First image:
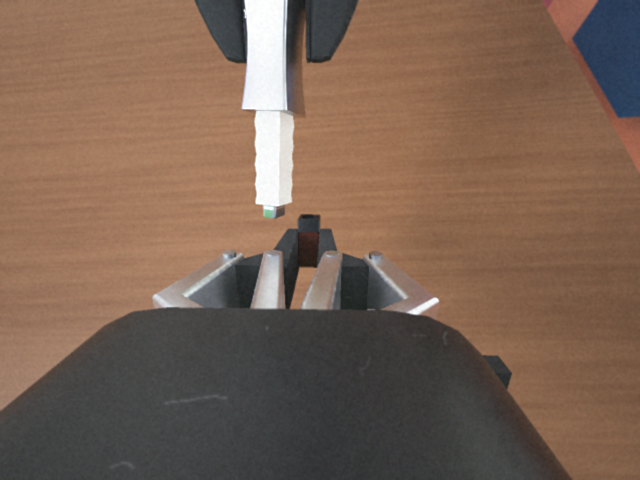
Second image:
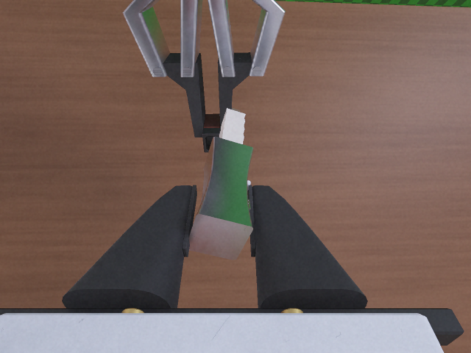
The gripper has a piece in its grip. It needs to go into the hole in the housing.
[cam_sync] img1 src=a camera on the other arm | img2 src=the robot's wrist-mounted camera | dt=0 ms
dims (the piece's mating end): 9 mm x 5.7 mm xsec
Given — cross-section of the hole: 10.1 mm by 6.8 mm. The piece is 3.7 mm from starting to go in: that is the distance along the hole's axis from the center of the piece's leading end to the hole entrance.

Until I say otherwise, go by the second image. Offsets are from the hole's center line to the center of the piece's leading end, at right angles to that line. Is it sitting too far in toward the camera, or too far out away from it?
Too far in toward the camera
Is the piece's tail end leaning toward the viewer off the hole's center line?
yes
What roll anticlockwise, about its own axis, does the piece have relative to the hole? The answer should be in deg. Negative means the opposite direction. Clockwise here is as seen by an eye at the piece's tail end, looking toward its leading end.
-17.6
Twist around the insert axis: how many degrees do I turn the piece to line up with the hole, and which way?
17.6°, counterclockwise
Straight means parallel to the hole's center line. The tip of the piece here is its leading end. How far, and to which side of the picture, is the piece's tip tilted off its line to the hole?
3.4° to the right
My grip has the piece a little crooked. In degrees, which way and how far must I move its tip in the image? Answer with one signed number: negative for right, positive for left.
3.4°
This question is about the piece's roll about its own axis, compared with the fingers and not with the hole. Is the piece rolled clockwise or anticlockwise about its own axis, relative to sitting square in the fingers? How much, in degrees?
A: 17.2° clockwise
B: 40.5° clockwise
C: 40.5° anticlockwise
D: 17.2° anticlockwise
A
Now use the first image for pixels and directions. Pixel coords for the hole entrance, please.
(309, 216)
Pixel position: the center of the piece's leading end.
(274, 215)
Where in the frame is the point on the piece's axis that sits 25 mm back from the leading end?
(275, 151)
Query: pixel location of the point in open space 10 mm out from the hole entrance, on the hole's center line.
(309, 195)
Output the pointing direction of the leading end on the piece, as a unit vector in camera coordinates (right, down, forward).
[-0.06, 0.96, 0.29]
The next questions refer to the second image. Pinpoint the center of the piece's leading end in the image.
(233, 116)
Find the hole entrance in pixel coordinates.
(211, 143)
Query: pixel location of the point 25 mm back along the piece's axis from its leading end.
(230, 142)
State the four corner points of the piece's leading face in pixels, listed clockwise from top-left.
(230, 107), (240, 110), (235, 124), (226, 121)
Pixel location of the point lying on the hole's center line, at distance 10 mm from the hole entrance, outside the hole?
(210, 154)
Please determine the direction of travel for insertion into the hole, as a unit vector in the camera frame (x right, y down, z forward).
[0.00, -0.67, 0.74]
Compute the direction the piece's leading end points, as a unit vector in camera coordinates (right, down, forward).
[0.06, -0.65, 0.76]
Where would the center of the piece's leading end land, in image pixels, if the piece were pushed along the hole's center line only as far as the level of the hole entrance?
(233, 112)
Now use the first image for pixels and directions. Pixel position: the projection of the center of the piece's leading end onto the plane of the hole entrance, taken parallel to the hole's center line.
(274, 224)
